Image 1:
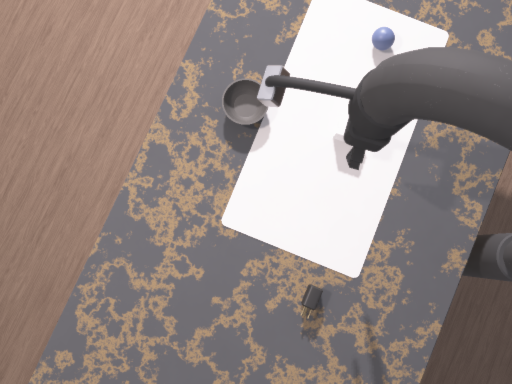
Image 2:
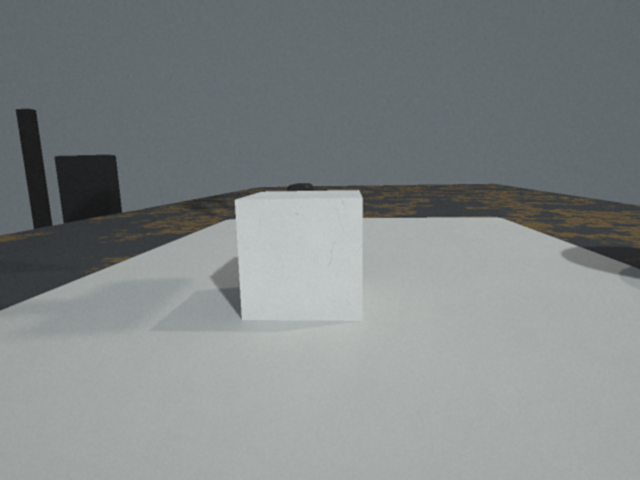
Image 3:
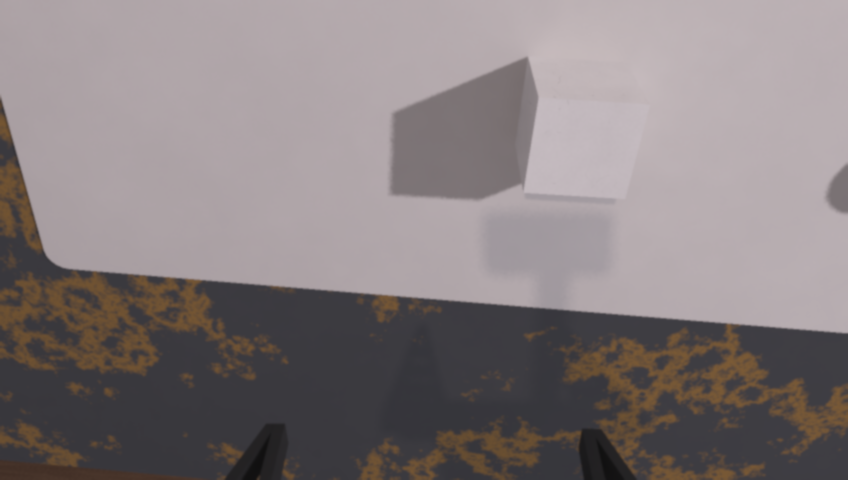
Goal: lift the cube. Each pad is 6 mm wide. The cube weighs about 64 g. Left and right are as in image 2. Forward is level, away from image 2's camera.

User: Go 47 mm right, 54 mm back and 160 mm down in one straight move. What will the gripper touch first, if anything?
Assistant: Nothing
